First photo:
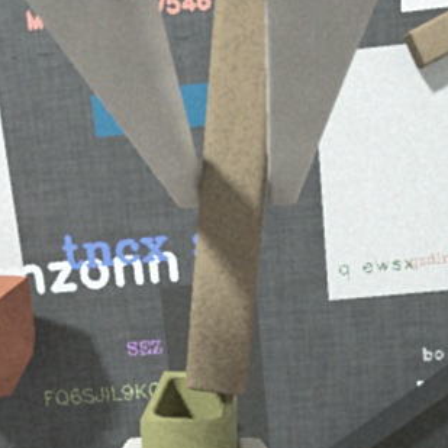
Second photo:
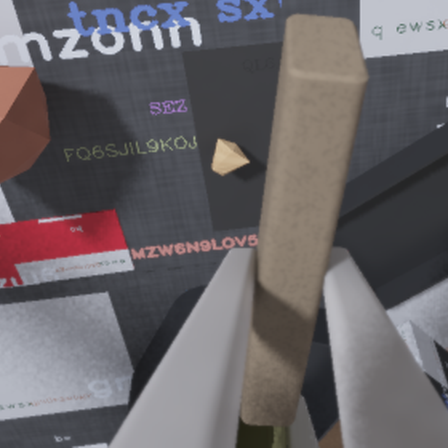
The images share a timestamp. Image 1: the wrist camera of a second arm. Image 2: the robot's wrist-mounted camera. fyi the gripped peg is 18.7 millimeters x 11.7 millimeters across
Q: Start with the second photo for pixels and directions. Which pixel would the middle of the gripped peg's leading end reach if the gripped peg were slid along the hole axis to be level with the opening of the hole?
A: (268, 390)
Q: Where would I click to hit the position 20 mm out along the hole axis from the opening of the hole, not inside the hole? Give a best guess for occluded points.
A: (244, 346)
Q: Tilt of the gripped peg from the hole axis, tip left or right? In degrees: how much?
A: 5° left
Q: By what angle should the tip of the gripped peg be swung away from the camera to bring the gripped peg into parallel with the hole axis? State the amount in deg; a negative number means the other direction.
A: 0
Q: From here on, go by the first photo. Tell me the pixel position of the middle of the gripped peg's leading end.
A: (218, 375)
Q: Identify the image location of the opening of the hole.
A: (193, 394)
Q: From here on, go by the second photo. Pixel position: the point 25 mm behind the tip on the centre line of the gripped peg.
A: (280, 309)
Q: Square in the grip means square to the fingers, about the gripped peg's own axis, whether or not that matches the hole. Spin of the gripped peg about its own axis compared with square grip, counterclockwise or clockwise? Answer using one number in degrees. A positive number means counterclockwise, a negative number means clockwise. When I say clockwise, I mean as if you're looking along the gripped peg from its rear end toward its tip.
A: 1
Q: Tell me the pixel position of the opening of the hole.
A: (245, 403)
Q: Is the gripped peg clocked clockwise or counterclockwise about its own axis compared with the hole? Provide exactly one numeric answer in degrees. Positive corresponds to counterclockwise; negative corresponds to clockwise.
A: 1
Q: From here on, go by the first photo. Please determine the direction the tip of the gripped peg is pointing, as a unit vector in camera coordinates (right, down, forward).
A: [-0.08, 0.99, 0.15]
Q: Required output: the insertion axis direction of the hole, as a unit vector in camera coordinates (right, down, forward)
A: [0.02, 0.99, 0.13]
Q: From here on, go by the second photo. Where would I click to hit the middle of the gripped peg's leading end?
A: (268, 381)
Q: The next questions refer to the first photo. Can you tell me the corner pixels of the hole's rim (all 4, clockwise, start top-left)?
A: (170, 374), (228, 376), (220, 419), (151, 416)
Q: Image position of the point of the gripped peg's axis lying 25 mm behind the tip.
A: (228, 254)
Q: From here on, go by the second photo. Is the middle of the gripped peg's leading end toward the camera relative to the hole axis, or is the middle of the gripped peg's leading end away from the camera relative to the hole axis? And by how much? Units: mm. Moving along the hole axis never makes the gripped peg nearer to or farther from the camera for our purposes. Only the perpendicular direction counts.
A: 3 mm away
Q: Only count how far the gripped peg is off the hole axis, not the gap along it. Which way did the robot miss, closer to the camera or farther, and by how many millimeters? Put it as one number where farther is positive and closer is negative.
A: +3 mm
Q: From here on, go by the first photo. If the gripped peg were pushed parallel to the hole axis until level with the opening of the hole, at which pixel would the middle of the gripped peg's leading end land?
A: (218, 389)
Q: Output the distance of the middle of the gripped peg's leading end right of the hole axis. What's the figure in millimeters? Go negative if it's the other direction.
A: 5
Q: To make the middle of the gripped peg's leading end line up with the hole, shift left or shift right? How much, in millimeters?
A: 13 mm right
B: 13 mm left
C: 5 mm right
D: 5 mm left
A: D
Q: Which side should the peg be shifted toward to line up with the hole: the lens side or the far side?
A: the lens side
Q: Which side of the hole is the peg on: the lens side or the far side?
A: the far side
